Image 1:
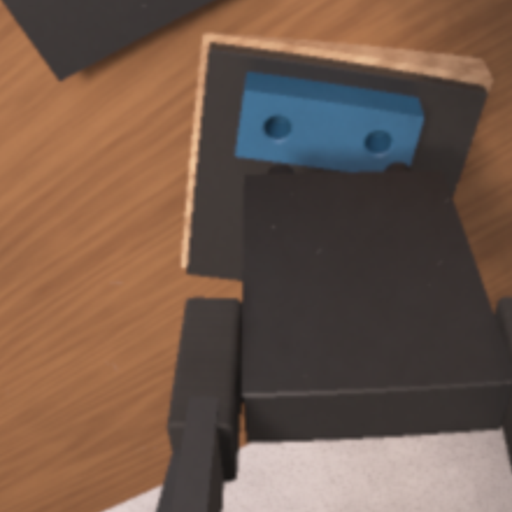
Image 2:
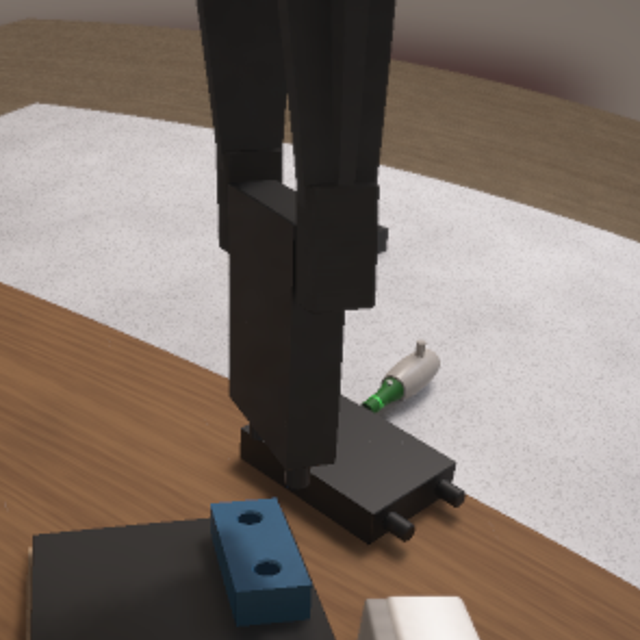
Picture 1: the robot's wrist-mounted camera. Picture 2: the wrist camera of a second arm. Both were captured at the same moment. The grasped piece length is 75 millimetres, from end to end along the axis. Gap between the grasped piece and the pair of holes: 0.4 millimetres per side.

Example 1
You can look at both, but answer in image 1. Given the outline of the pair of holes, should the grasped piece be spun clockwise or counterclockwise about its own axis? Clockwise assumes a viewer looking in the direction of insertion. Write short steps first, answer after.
Across its tip, its midline runs from (267, 174) to (409, 171)
Matched to the pair of holes, that would run from (267, 164) to (408, 181)
So it's rolled about 9° counterclockwise
Final answer: Clockwise

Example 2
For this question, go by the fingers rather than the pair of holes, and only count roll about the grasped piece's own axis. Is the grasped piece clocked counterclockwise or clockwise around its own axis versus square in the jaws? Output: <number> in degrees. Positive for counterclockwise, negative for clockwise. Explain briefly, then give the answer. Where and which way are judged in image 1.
Across its tip, its midline runs from (267, 174) to (409, 171)
Square in the fingers, that would run from (267, 174) to (409, 171)
So it's rolled about 0°
Final answer: 0

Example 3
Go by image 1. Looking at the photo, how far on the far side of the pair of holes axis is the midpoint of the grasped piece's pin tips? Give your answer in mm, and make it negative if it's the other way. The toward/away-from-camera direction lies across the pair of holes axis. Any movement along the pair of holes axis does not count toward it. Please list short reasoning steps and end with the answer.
Image 1: tip at (339, 172), pair of holes at (328, 136)
Image 2: tip at (278, 459), pair of holes at (257, 541)
Let g be the gap along the axis, d the offset away from image 1's camera, and s the offset to the right in image 1
s ≈ 2.0 mm
In image 1 it looks 9.1 mm out along the axis: 0.51 g + 0.86 d - 0.01 s = 9.1
In image 2 it looks 23.2 mm out along the axis: 0.85 g - 0.23 d - 0.47 s = 23.2
Solving: g = 26.9 mm, d = -5.4 mm
Final answer: -5.4

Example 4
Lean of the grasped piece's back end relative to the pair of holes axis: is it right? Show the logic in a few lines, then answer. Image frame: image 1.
Tip at (339, 172)
50 mm back along its center line: (363, 315)
If it were straight, that would be at (351, 315)
The difference has a component of 12.2 px right
At about 5.18 px/mm, that's 12.2 / 5.18 = 2.4 mm
Its back end leans asin(2.4 / 50) = 3° that way, so its tip points left
Final answer: Yes
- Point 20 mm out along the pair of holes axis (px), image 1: (331, 175)
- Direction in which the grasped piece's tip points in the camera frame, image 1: [-0.05, -0.64, 0.77]
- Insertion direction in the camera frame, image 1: [0.00, -0.64, 0.77]
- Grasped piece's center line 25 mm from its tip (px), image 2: (280, 378)
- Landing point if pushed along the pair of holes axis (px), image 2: (276, 540)
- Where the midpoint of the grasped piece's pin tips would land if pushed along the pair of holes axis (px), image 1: (334, 119)

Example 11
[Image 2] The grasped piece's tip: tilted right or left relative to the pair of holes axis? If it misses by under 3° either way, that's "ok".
ok

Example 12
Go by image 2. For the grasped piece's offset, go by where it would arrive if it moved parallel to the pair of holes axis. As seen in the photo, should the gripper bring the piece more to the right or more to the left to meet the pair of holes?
It should bring it more to the left.

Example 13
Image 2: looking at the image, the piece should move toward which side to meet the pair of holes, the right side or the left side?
the left side
